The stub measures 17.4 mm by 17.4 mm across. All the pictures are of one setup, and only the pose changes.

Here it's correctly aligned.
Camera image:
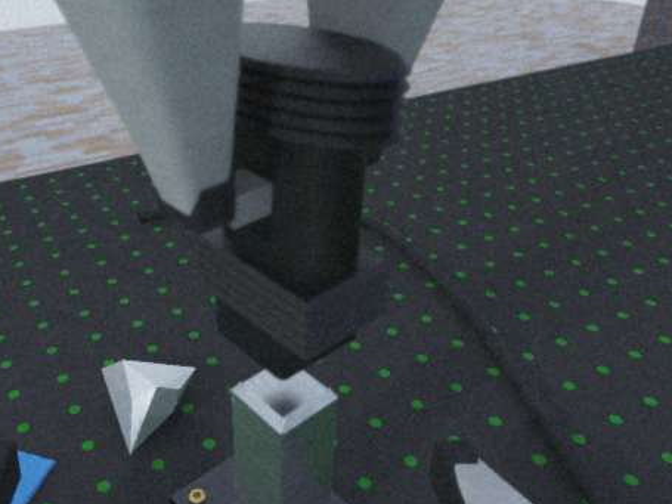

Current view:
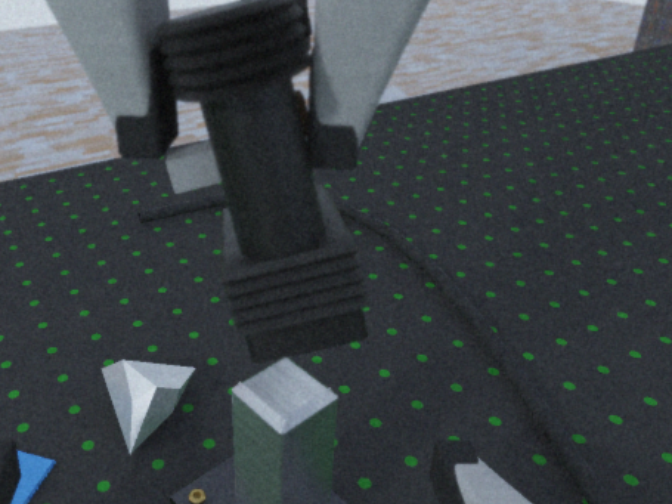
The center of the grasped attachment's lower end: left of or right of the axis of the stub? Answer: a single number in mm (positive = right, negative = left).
+3.6

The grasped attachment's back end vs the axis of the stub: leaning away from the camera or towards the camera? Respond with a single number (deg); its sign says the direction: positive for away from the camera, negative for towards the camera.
+7

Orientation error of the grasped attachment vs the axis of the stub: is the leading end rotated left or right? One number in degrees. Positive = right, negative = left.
+14

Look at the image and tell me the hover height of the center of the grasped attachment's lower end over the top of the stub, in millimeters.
23.1 mm

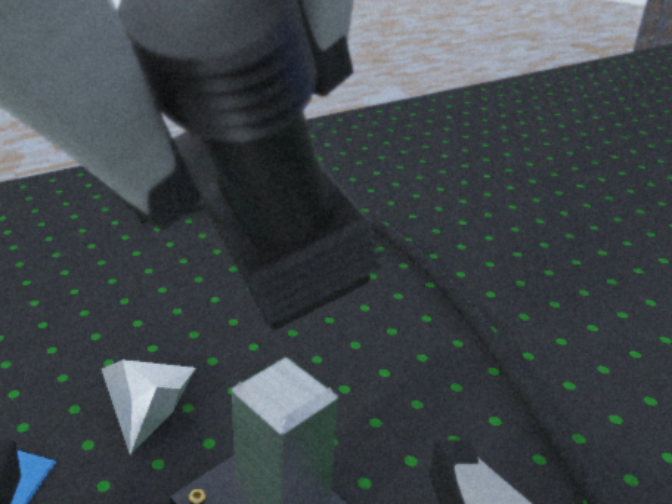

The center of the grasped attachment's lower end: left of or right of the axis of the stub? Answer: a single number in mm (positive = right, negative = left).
+2.7

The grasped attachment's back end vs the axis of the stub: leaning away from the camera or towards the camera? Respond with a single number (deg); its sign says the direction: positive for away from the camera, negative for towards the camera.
-16

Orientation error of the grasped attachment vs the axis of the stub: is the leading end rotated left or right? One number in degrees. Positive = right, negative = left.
+15

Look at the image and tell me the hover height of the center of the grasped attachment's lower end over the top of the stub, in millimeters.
29.6 mm

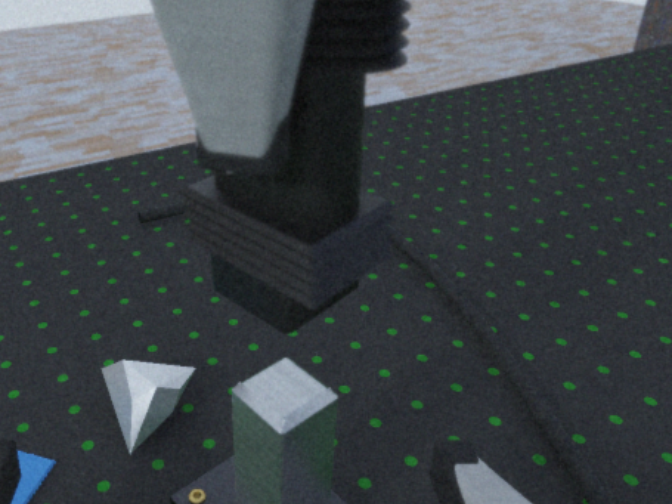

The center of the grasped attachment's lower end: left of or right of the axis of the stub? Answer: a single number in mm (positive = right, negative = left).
-0.2

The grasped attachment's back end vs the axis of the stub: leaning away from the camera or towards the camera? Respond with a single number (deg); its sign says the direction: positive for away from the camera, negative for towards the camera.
-2

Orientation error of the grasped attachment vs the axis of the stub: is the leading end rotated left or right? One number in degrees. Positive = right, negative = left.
+2

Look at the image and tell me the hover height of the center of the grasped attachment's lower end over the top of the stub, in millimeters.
26.6 mm
